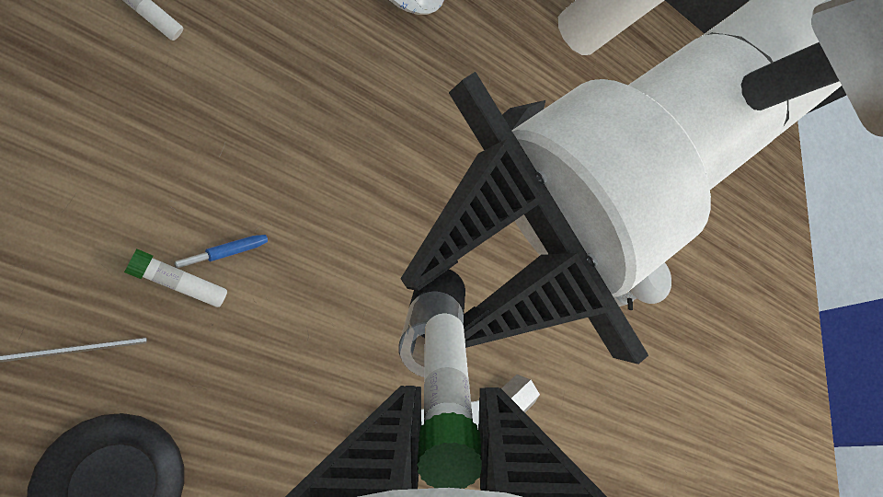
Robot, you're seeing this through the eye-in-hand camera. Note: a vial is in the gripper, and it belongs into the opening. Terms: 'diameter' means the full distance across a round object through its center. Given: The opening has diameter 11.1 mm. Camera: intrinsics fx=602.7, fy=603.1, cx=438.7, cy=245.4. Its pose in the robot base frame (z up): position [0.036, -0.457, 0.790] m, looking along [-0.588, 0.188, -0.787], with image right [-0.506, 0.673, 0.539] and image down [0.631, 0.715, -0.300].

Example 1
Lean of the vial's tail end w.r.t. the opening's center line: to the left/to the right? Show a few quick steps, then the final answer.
Tip at (444, 328)
30 mm back along its center line: (447, 403)
If it were straight, that would be at (436, 387)
The difference has a component of 13.7 px to the right
At about 4.44 px/mm, that's 13.7 / 4.44 = 3.1 mm
Its tail end leans asin(3.1 / 30) = 6° that way, so its tip points to the left
=> right
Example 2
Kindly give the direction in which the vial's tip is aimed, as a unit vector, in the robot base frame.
[-0.80, -0.16, -0.58]
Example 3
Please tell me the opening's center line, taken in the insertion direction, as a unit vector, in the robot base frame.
[-0.79, 0.00, -0.61]
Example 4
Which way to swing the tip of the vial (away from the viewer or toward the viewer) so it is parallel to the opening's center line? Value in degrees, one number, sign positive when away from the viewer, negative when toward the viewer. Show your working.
Tip at (444, 328)
30 mm back along its center line: (447, 403)
If it were straight, that would be at (436, 387)
The difference has a component of 14.5 px away from the viewer
At about 3.86 px/mm, that's 14.5 / 3.86 = 3.8 mm
Its tail end leans asin(3.8 / 30) = 7° that way, so its tip points toward the viewer
=> +7
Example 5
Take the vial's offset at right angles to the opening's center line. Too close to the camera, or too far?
Too close.
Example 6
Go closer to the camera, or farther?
Farther.
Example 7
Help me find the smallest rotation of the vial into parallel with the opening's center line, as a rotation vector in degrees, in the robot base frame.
[6, -2, -7]
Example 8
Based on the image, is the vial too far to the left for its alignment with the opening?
No
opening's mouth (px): (429, 350)
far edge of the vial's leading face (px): (441, 342)
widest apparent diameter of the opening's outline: 38 px
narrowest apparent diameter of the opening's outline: 34 px
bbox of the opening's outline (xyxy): [410, 333, 448, 367]
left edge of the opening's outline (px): (410, 347)
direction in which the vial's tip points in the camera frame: [-0.02, -0.44, 0.90]
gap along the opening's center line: 6.5 mm
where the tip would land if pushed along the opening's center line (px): (445, 318)
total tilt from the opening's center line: 9 deg
